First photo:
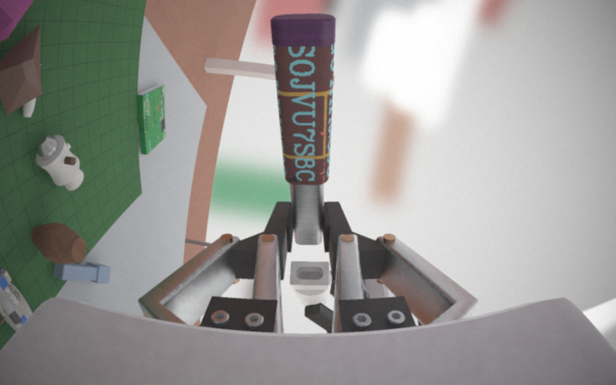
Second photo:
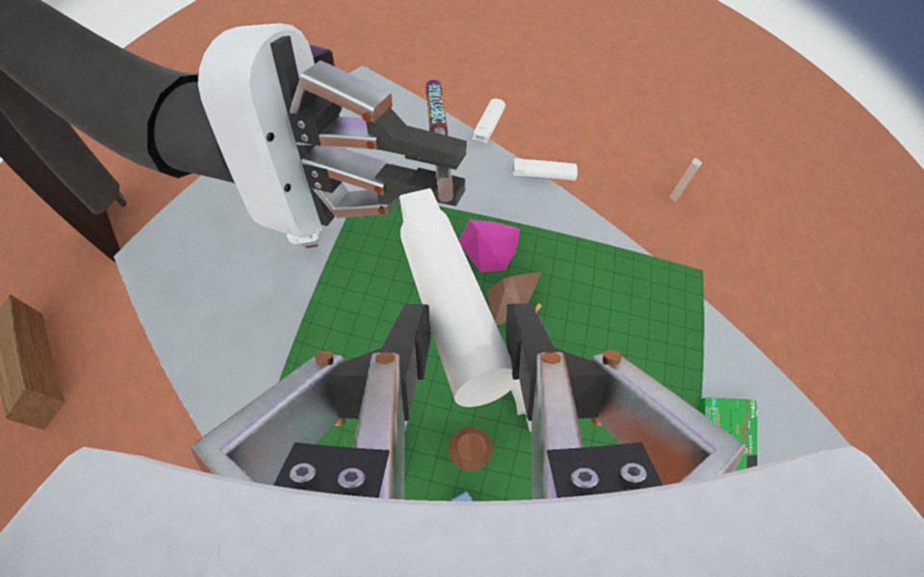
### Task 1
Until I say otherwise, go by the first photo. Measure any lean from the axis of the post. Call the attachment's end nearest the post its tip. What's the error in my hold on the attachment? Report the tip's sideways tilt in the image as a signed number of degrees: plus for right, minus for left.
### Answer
-2°
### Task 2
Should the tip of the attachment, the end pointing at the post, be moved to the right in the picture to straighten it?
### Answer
Yes
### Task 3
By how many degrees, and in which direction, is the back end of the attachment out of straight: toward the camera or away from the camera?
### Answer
12°, away from the camera
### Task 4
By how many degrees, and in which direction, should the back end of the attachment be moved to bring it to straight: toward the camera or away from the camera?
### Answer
12°, toward the camera
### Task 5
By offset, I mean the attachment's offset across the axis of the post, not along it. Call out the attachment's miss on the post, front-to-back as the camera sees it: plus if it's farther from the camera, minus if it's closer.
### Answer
-13 mm
